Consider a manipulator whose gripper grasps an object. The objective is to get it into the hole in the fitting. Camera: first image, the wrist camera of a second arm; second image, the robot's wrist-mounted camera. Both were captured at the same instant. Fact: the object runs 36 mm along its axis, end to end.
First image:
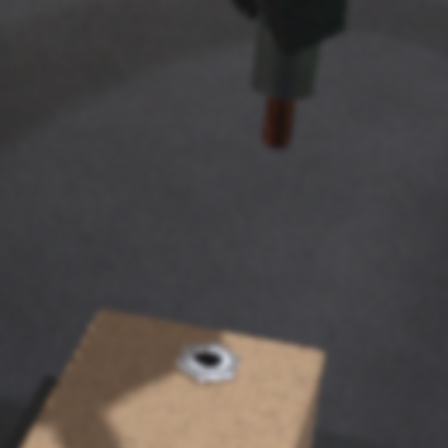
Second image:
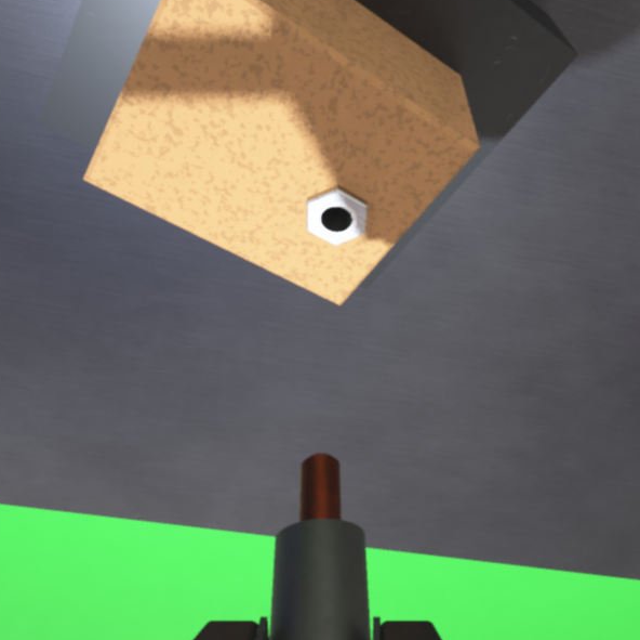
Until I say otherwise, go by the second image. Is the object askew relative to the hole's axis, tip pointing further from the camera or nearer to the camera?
nearer

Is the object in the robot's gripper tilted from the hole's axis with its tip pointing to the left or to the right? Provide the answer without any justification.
left

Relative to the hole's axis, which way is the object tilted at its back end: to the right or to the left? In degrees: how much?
right, 5°

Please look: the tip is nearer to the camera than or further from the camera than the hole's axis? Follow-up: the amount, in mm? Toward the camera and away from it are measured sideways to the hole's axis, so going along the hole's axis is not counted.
further, 10 mm

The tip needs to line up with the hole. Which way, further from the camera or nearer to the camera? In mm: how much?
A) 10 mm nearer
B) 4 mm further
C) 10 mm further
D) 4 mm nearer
A
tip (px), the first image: (275, 146)
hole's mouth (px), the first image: (208, 359)
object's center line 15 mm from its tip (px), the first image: (285, 68)
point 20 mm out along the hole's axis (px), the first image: (215, 273)
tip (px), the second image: (320, 460)
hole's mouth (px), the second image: (336, 219)
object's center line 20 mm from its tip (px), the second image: (320, 618)
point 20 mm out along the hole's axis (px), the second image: (329, 288)
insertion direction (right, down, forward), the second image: [0.00, -0.62, 0.79]
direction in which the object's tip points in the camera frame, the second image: [-0.08, -0.66, 0.75]
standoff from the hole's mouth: 46 mm
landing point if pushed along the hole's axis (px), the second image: (338, 258)
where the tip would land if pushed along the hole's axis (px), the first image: (253, 351)

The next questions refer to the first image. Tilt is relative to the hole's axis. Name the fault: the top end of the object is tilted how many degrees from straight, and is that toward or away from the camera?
5 degrees away from the camera

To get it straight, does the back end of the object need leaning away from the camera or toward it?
Toward the camera
